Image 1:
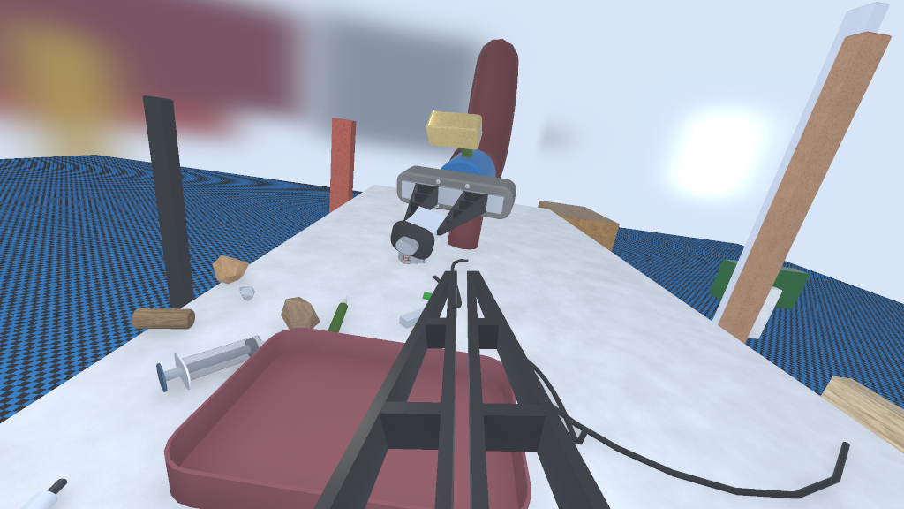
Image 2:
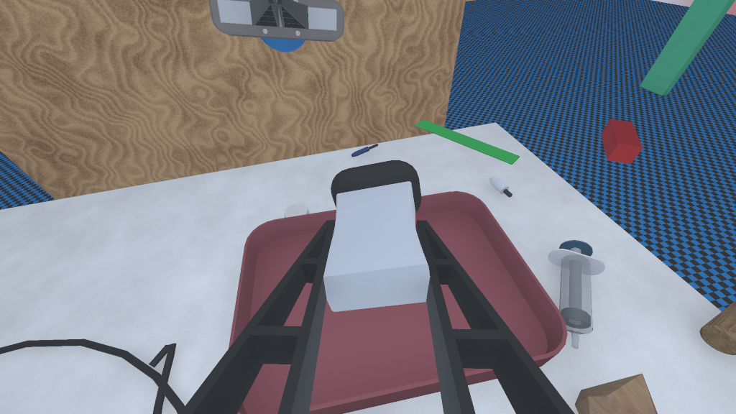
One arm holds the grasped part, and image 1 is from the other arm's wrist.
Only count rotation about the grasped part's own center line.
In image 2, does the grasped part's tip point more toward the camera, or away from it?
Away
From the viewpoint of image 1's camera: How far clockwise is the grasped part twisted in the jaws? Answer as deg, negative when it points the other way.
11.2
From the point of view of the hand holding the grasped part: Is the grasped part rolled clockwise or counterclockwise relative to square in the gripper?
Counterclockwise
